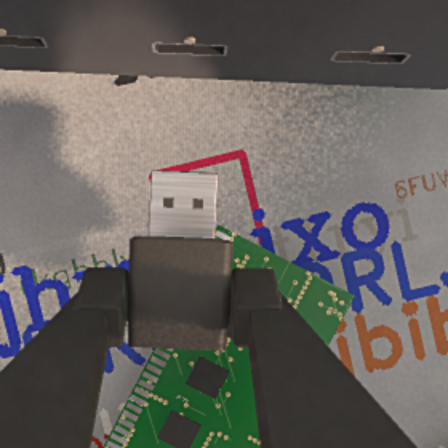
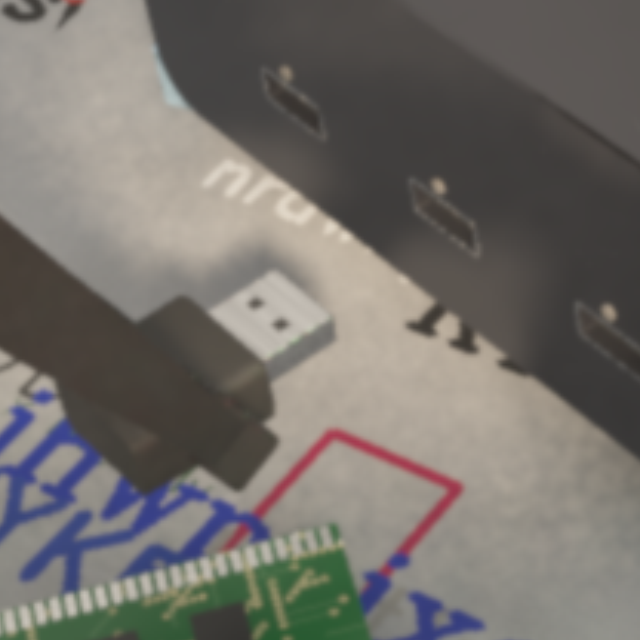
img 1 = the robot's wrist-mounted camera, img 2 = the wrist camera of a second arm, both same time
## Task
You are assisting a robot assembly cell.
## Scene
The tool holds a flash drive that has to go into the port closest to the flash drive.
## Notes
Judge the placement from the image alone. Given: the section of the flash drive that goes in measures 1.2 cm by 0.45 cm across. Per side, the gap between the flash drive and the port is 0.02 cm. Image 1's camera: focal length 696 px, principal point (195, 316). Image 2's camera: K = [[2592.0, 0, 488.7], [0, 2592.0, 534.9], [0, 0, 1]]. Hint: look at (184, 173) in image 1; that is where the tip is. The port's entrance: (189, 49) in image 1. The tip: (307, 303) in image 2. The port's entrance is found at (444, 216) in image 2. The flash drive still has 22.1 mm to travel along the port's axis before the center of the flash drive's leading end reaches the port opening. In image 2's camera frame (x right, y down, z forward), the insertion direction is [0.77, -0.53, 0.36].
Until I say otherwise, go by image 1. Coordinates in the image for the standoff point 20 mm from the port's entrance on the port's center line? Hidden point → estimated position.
(185, 161)

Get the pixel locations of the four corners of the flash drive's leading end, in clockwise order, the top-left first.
(151, 169), (218, 172), (217, 176), (152, 173)

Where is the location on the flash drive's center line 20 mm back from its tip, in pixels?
(180, 282)

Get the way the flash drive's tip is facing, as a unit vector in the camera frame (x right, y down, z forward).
[0.04, -1.00, -0.06]

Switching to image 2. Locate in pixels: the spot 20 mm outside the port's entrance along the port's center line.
(320, 295)

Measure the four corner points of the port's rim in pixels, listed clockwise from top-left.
(411, 180), (473, 225), (477, 254), (416, 208)

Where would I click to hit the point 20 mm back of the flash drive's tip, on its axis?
(177, 386)

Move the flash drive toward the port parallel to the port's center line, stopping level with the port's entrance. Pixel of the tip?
(444, 216)

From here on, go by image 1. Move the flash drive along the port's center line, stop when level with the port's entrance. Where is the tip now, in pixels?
(189, 49)

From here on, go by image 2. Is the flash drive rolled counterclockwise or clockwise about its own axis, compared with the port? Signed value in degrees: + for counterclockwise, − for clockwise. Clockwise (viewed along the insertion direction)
0.0

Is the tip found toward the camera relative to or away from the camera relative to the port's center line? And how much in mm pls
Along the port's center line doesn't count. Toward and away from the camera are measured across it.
0.0 mm

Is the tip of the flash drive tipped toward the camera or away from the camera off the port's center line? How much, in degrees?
0.0°
